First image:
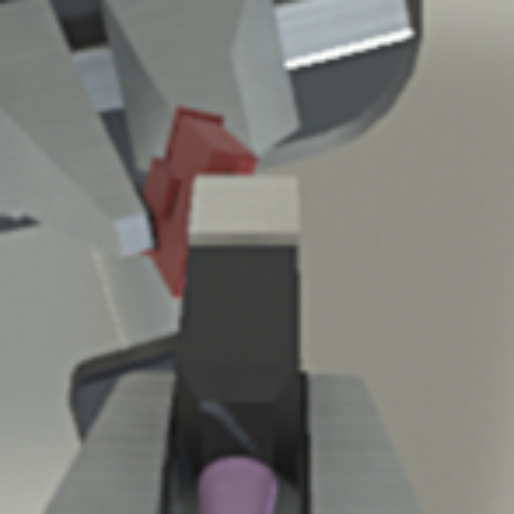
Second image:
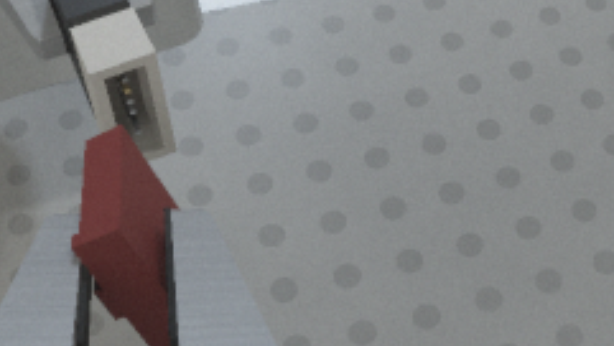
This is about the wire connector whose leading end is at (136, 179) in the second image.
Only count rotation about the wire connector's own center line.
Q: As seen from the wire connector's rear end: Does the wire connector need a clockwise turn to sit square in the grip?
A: yes
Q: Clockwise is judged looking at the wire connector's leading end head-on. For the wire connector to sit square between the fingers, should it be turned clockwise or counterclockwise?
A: counterclockwise
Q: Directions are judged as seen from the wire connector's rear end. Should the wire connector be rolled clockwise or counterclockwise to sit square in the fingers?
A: clockwise
